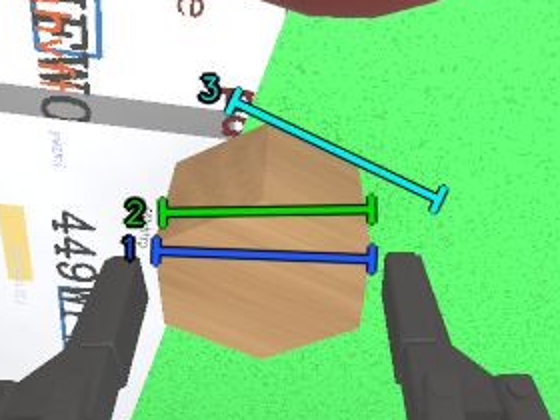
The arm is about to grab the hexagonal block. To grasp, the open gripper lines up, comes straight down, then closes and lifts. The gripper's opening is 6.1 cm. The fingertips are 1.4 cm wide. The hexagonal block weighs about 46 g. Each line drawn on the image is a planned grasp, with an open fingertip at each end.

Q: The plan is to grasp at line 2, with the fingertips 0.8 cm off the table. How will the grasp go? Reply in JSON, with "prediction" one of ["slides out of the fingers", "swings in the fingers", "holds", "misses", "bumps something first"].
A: {"prediction": "holds"}
